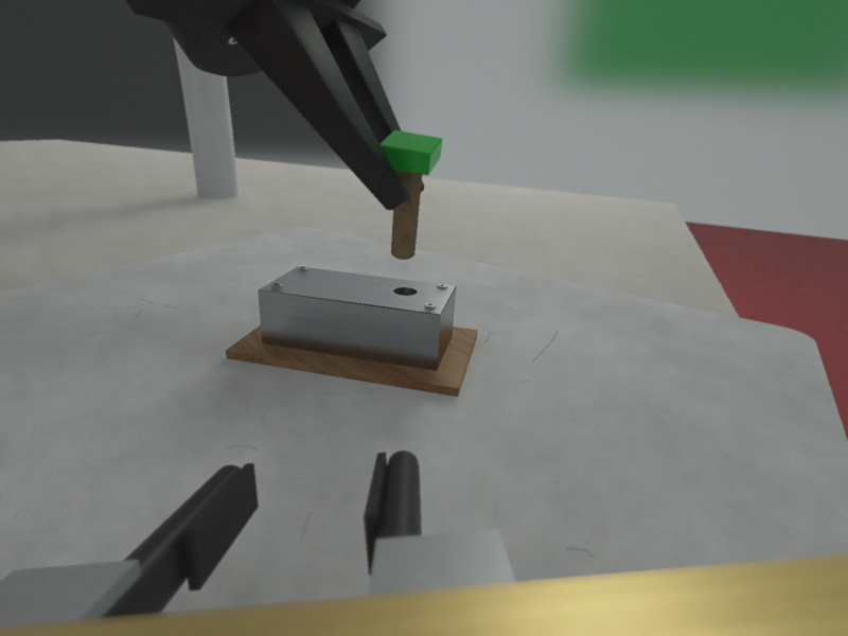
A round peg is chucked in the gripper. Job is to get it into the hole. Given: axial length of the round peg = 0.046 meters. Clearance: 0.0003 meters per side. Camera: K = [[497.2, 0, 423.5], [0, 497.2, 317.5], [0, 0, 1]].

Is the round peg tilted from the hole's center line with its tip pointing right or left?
Left
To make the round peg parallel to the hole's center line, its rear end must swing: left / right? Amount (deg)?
Left, 2 degrees
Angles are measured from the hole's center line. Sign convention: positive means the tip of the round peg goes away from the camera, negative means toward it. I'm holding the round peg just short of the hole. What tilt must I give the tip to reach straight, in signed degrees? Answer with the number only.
-15
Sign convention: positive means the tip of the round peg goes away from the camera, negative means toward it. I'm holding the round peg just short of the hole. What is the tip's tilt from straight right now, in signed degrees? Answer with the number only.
15
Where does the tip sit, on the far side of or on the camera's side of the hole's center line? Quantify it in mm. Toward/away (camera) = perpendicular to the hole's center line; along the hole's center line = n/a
Camera's side, 5.2 mm
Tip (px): (402, 254)
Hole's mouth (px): (405, 291)
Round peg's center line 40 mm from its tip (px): (410, 157)
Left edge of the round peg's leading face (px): (392, 253)
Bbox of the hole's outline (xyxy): [393, 287, 417, 295]
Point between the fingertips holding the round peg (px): (408, 199)
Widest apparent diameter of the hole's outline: 24 px
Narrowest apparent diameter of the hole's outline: 8 px
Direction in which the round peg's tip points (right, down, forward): [-0.09, 0.79, 0.61]
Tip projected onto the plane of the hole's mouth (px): (401, 295)
